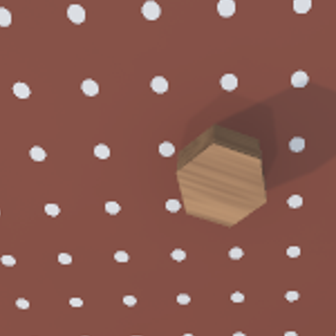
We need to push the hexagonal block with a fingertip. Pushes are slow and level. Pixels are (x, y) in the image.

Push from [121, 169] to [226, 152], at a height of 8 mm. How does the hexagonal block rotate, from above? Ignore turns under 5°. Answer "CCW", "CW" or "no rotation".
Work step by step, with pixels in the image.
In the image, it goes mostly right.
The center of mass is at [222, 176].
The push's line passes above the center of mass.
Pushing right, above the center of mass, turns it clockwise.
Answer: CW
